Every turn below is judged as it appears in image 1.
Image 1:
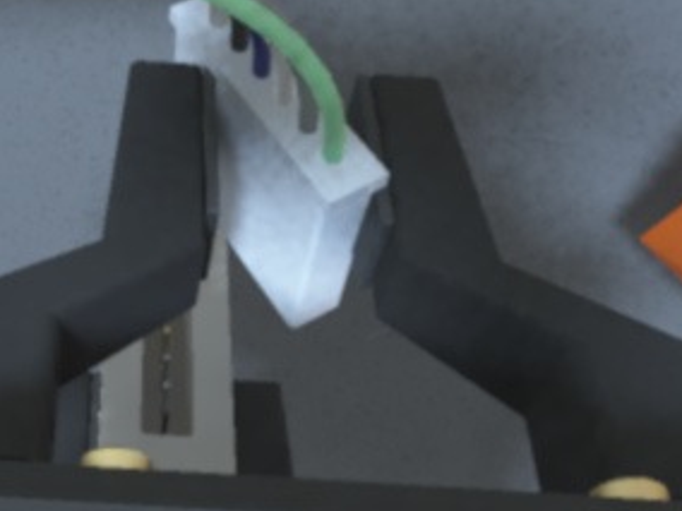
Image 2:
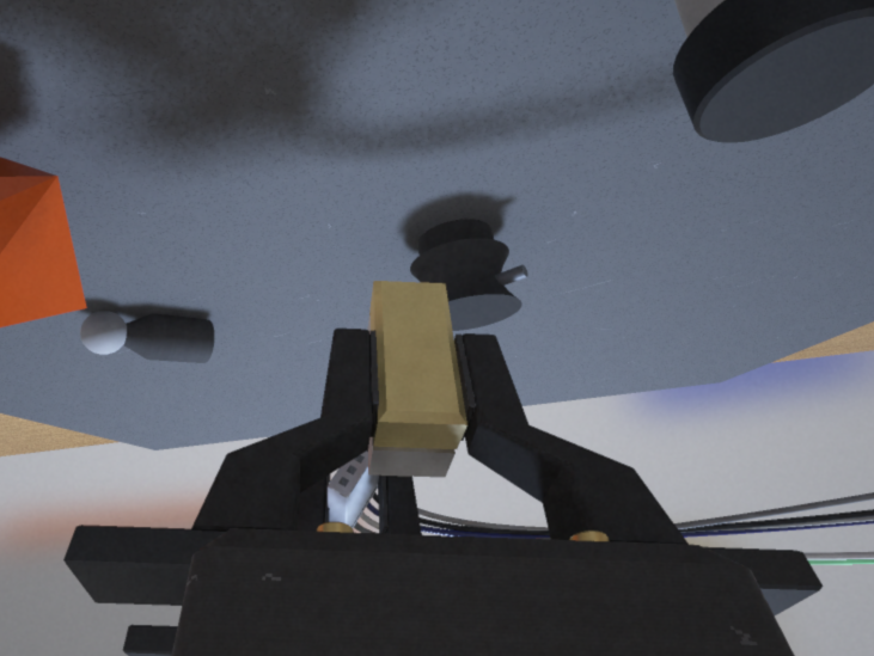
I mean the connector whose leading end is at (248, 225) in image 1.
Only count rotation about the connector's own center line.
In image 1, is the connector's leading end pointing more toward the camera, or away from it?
away
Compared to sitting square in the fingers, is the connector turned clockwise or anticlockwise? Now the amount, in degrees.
anticlockwise, 31°
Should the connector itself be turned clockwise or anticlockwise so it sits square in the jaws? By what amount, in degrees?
clockwise, 31°
